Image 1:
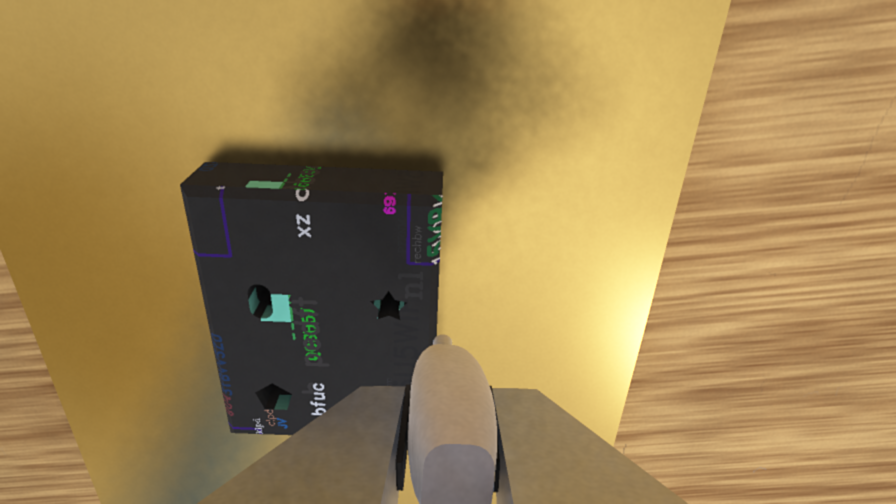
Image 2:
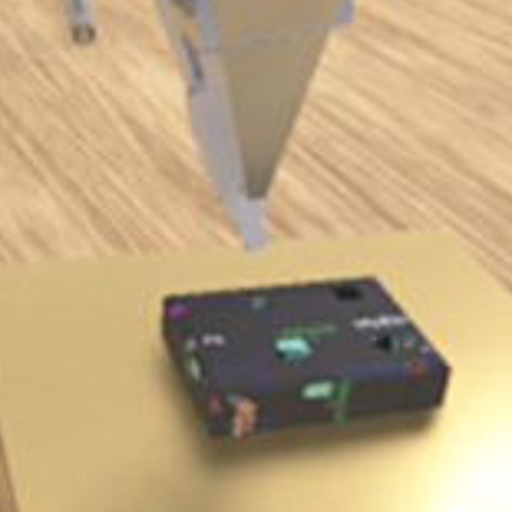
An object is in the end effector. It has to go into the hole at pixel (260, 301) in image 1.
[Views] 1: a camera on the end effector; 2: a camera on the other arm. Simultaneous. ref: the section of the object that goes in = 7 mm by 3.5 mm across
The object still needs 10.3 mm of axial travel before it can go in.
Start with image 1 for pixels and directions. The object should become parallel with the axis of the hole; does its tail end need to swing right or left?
right
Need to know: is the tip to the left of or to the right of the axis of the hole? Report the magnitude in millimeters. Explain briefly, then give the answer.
Tip at [441, 352], hole at [260, 301]
Gap along the axis ≈ 10.3 mm
Pushed straight in, it lands at [442, 319]
Its miss has a component of 180.8 px right
Scale that way ≈ 5.16 px/mm
Offset = 180.8 / 5.16 = 35.0 mm
Answer: 35.0 mm right
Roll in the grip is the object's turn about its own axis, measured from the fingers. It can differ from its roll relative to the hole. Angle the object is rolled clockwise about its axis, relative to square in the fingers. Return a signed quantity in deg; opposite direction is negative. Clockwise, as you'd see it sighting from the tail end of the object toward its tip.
3
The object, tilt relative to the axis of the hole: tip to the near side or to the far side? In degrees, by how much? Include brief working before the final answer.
If it were straight, the object would be seen about 39° from end-on
It's seen about 18° from end-on
Its tail end leans 39 - 18 = 21° to the near side, so its tip points to the far side
Answer: 21° to the far side
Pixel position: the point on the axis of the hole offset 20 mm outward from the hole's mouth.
[224, 370]
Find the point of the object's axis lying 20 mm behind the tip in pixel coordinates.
[446, 394]
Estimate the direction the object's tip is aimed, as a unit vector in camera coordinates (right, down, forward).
[-0.04, -0.14, 0.99]
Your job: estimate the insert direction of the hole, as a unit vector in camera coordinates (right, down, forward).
[0.01, -0.49, 0.87]
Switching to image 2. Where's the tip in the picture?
[257, 246]
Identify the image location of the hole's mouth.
[291, 353]
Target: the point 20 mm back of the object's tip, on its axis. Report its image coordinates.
[235, 178]
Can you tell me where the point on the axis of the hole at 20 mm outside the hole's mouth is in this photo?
[300, 279]
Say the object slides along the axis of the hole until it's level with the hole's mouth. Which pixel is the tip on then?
[254, 281]
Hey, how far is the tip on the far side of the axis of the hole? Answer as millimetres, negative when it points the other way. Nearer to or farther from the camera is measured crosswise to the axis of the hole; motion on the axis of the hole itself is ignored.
33.8
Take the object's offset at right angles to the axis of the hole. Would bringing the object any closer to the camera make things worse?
No
